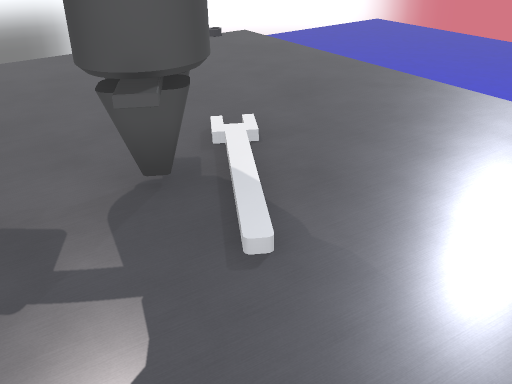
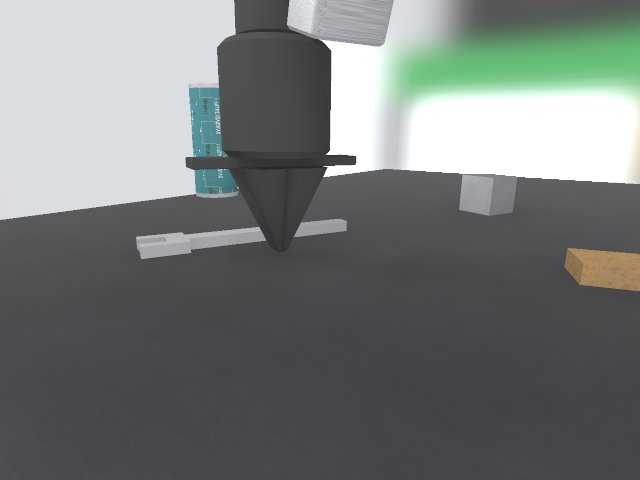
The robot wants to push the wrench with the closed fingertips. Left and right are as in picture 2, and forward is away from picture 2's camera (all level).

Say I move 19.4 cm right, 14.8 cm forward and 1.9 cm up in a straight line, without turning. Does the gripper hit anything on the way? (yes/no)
yes
